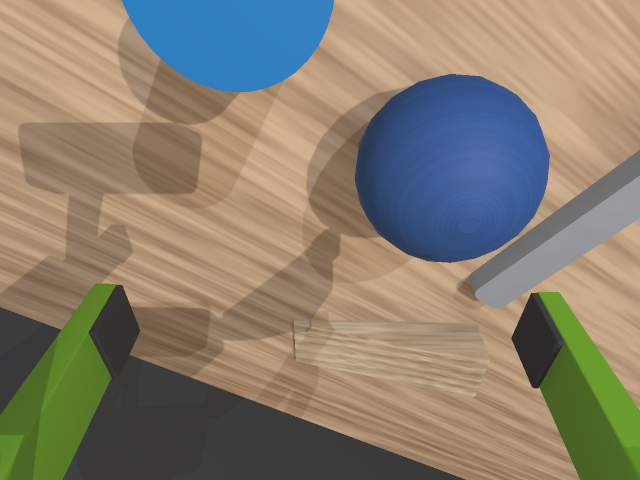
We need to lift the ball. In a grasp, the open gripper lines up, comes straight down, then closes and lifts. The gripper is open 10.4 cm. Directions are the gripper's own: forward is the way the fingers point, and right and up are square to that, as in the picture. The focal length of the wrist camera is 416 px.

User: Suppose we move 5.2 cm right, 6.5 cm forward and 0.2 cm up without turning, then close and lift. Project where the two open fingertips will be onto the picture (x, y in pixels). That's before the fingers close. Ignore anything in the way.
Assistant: [328, 183] and [598, 187]

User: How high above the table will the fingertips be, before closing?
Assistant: 4.2 cm

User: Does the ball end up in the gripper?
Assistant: Yes
